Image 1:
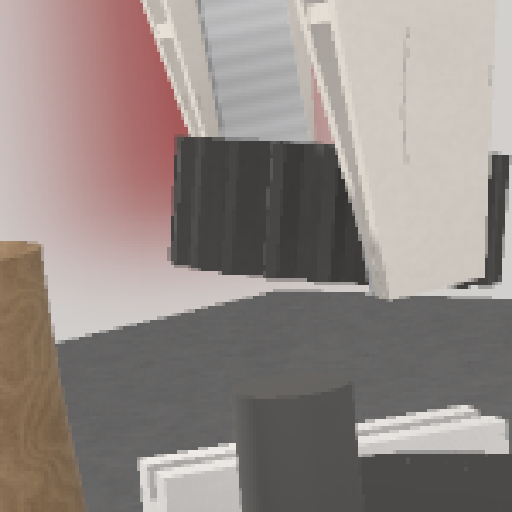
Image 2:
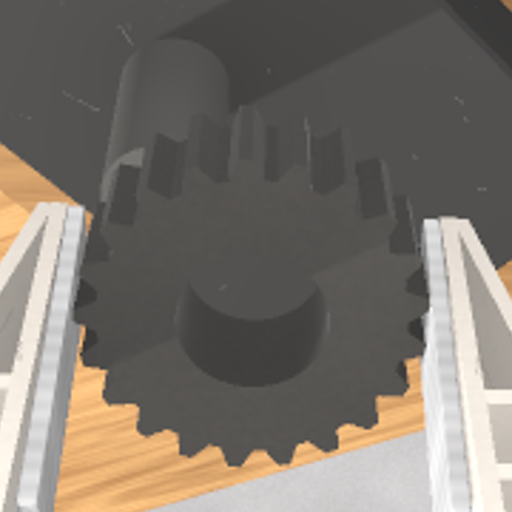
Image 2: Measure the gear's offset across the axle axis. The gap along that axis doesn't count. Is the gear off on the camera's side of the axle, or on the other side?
the camera's side

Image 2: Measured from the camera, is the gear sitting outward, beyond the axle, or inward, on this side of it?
Inward

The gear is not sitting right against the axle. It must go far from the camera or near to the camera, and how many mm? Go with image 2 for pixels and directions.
Far from the camera, by 2 mm.

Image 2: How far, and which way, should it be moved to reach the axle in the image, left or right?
10 mm left

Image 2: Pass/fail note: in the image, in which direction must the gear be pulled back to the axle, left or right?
Left

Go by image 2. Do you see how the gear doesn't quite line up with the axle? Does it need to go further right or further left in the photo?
It needs to go further left.

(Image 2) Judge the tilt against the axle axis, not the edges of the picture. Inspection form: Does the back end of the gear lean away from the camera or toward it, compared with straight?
The back end leans 9° toward the camera.

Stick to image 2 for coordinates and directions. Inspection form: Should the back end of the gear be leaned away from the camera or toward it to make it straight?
The back end should be leaned 9° away from the camera.
